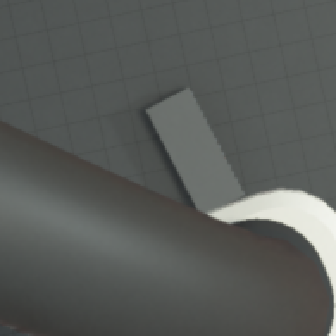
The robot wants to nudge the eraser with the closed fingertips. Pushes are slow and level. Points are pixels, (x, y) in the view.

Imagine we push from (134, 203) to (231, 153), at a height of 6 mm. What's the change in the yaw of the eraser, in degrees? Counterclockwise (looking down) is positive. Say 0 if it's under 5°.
42
